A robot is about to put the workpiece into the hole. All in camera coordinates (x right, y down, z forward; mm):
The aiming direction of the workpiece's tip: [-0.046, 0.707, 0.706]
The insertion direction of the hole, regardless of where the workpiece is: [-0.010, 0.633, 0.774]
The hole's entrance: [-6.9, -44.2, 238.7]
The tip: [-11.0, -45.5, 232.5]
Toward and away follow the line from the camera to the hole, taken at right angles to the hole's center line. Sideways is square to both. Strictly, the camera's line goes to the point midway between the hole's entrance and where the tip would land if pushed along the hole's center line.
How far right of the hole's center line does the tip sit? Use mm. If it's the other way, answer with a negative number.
-4.3

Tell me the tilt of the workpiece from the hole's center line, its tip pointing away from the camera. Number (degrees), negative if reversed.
-6

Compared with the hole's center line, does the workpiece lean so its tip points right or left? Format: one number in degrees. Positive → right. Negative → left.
-2

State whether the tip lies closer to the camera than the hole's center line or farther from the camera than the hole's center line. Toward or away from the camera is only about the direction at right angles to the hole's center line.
closer
